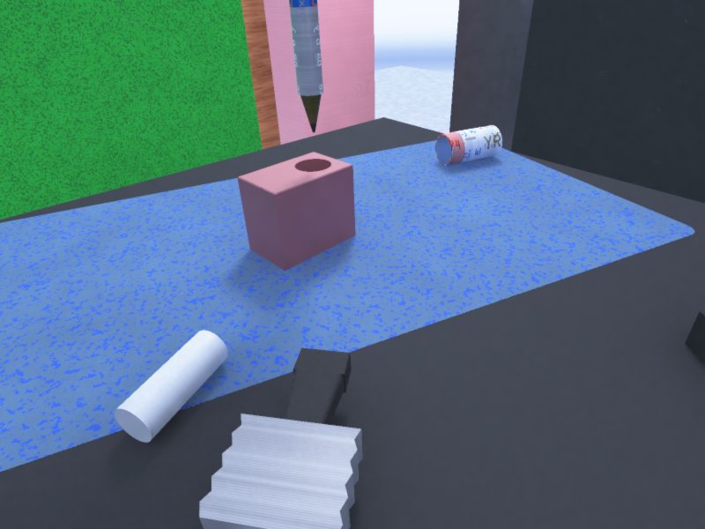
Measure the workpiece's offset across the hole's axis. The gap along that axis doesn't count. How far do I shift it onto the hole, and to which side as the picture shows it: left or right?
2 mm to the left

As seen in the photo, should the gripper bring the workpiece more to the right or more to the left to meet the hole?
It should bring it more to the left.
